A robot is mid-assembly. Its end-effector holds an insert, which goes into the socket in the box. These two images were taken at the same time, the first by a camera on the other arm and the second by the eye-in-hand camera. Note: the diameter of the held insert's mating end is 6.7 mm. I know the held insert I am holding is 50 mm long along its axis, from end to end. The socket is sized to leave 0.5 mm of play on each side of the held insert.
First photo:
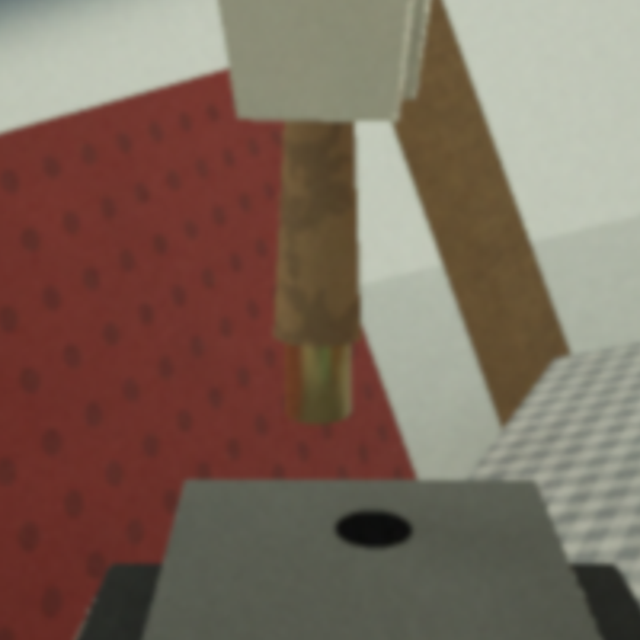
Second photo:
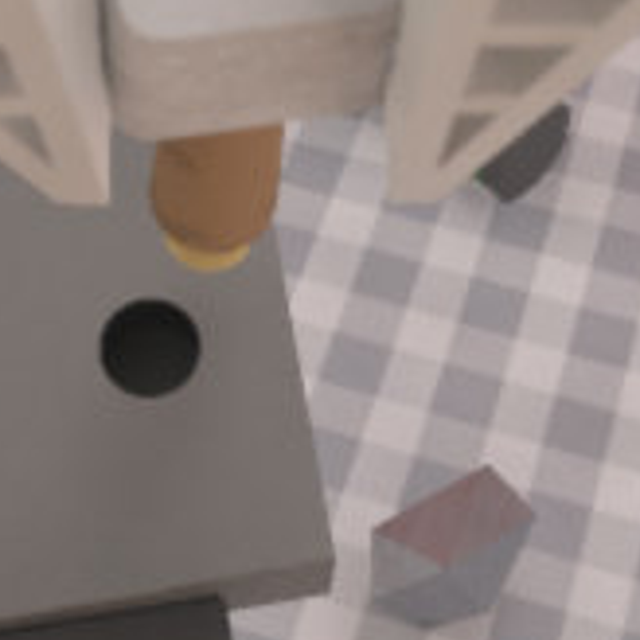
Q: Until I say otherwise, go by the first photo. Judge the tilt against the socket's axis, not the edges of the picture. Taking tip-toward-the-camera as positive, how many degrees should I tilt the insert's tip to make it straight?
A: -4 degrees

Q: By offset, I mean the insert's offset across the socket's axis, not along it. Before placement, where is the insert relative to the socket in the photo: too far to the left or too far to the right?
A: It's too far to the left.

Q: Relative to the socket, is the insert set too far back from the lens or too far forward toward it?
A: Too far back from the lens, 5.5 mm.
